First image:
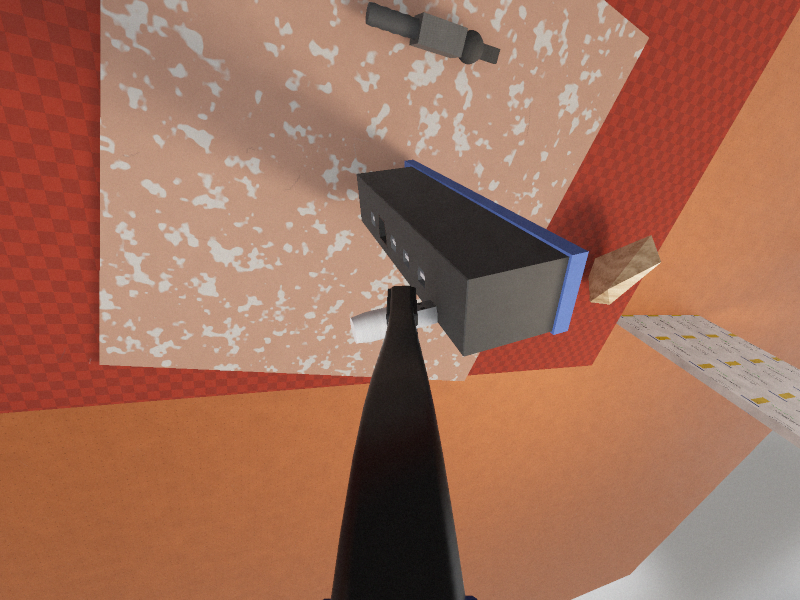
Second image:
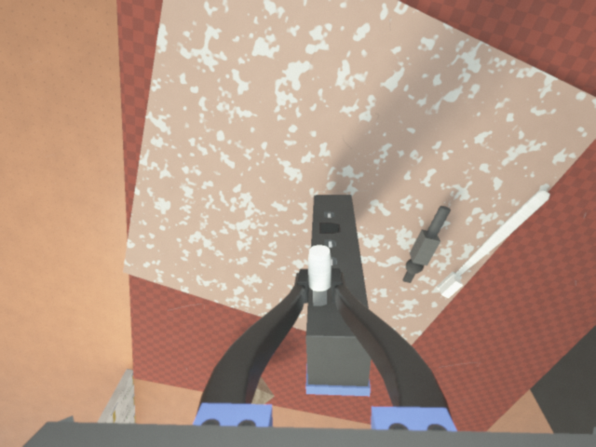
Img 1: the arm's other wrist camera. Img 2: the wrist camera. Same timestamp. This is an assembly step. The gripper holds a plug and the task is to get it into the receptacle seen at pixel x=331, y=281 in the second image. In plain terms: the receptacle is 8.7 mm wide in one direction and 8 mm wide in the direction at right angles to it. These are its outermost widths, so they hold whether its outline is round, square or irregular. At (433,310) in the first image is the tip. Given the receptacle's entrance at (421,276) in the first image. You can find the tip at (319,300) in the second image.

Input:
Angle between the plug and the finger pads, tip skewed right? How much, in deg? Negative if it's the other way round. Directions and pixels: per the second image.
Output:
0
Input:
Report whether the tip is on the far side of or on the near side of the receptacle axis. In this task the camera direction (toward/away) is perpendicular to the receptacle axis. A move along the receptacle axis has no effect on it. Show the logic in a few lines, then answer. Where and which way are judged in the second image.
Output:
The second image: tip at (319,300), receptacle at (331,281)
The first image: tip at (433,310), receptacle at (421,276)
Let g be the gap along the axis, d the offset away from the second image's camera, and s the offset to the right in the second image
s ≈ -6.4 mm
In the second image it looks -10.4 mm out along the axis: 0.75 g + 0.66 d + 0.01 s = -10.4
In the first image it looks -2.2 mm out along the axis: 0.95 g + 0.27 d - 0.17 s = -2.2
Solving: g = 1.5 mm, d = -17.3 mm
Answer: near side
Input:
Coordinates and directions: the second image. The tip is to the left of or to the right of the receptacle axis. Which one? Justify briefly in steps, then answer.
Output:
Tip at (319,300), receptacle at (331,281)
Gap along the axis ≈ 1.6 mm
Pushed straight in, it lands at (319,302)
Its miss has a component of 11.3 px left
Scale that way ≈ 1.76 px/mm
Offset = 11.3 / 1.76 = 6.4 mm
Answer: left
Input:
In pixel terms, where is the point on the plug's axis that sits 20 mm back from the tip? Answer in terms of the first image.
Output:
(387,322)
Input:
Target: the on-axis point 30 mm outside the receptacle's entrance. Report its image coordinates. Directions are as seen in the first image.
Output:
(355,291)
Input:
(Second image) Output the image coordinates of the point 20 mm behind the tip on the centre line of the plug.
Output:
(319,272)
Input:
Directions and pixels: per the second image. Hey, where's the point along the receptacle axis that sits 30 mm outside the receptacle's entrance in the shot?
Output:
(331,240)
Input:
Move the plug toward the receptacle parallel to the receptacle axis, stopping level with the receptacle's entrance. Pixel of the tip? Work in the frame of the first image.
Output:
(437,309)
